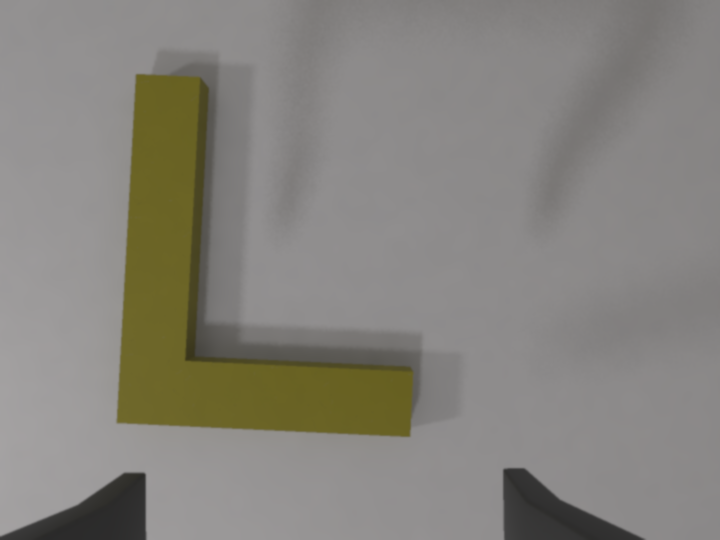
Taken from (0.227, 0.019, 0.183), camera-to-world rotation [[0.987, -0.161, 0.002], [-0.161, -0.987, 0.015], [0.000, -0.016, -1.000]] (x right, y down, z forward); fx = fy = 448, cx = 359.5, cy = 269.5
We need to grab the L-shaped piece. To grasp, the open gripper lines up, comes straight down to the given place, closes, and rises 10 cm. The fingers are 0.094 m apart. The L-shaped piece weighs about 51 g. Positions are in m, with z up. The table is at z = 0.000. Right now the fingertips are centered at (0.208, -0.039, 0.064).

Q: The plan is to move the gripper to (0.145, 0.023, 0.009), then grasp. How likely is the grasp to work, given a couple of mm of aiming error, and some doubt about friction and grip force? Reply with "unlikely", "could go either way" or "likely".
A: could go either way

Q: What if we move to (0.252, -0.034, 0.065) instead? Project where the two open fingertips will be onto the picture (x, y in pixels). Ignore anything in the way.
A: (307, 465) and (666, 461)

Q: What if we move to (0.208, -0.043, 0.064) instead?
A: (148, 523) and (505, 519)

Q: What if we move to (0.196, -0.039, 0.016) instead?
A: (177, 446) and (430, 443)

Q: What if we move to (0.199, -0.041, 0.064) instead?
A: (115, 522) and (472, 518)
